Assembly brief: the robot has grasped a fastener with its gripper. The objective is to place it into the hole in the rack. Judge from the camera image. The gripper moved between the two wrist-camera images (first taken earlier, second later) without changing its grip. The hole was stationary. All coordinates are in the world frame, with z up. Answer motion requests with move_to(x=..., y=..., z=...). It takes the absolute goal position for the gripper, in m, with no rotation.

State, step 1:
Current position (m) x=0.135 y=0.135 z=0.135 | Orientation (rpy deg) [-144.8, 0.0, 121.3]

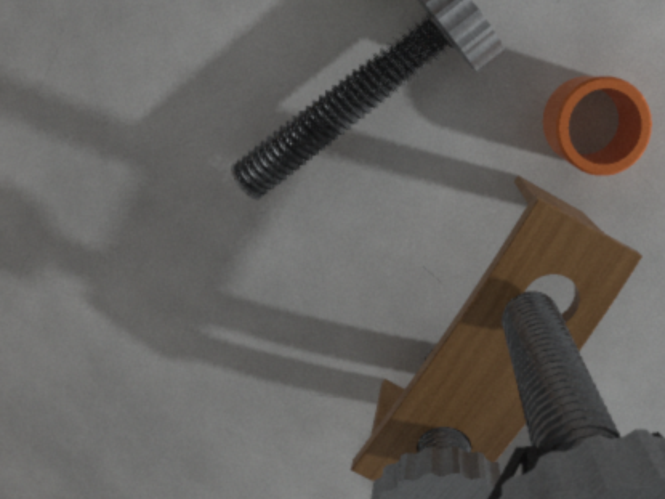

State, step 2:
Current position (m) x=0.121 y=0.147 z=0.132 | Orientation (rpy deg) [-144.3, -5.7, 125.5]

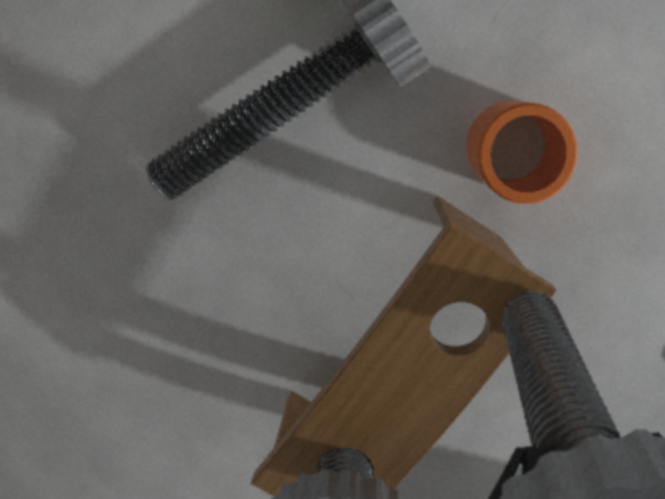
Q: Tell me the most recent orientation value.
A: [-144.3, -5.7, 125.5]
